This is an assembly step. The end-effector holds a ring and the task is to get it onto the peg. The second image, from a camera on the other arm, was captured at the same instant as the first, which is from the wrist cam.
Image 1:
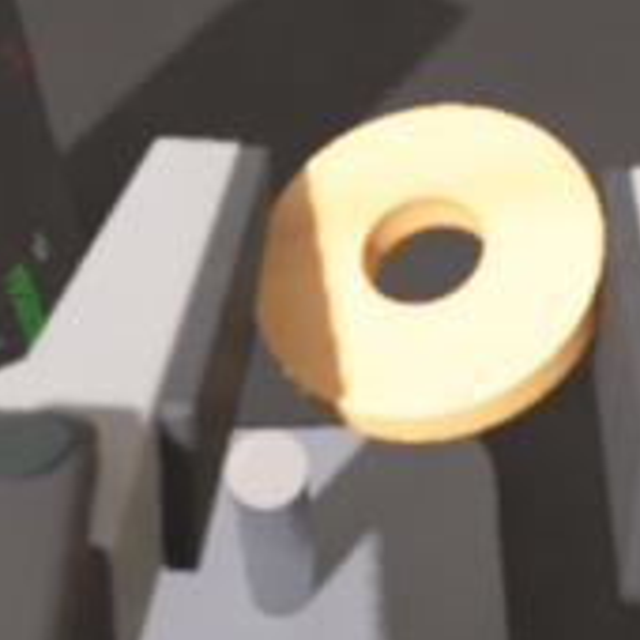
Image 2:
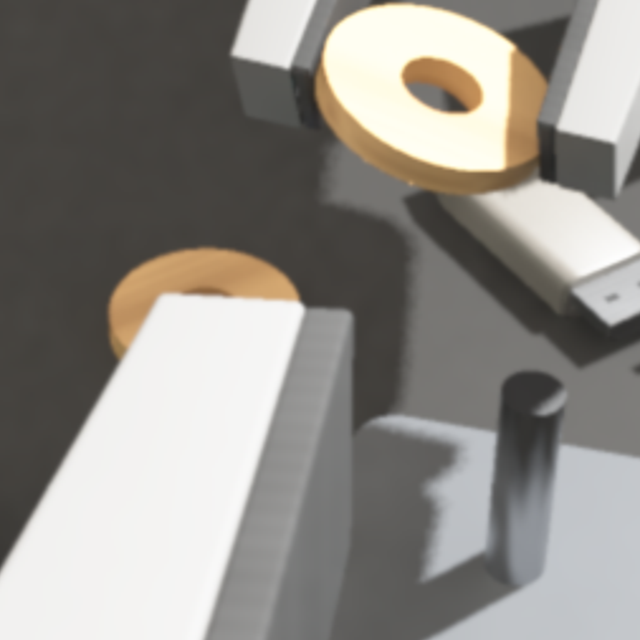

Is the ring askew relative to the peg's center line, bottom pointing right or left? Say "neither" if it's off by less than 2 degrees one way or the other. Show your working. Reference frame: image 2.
Bottom at [431, 112]
10 mm back along its center line: [459, 44]
If it were straight, that would be at [436, 38]
The difference has a component of 23.8 px right
At about 9.23 px/mm, that's 23.8 / 9.23 = 2.6 mm
Its upper end leans asin(2.6 / 10) = 15° that way, so its bottom points left
Final answer: left
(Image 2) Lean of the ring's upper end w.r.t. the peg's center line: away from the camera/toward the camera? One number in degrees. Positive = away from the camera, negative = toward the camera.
-2
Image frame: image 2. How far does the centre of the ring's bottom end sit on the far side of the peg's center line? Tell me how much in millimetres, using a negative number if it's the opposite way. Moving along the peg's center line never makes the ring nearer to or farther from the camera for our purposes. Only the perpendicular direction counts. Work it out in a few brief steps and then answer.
Image 2: bottom at [431, 112], peg at [533, 392]
Image 1: bottom at [434, 277], peg at [267, 468]
Let g be the gap along the axis, d the offset away from image 2's camera, and s the offset to the right in image 2
s ≈ -14.5 mm
In image 2 it looks 29.5 mm out along the axis: 0.74 g + 0.68 d + 0.02 s = 29.5
In image 1 it looks 11.9 mm out along the axis: 0.43 g - 0.91 d + 0.02 s = 11.9
Solving: g = 36.7 mm, d = 3.9 mm
Final answer: 3.9
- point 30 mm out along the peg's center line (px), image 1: [247, 306]
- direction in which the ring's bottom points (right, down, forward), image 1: [0.24, 0.65, 0.72]
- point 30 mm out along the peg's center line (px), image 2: [555, 194]
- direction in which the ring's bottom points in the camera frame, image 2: [-0.34, 0.73, 0.59]
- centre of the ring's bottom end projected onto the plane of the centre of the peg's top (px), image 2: [414, 360]
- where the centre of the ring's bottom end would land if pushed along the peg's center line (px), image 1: [421, 484]
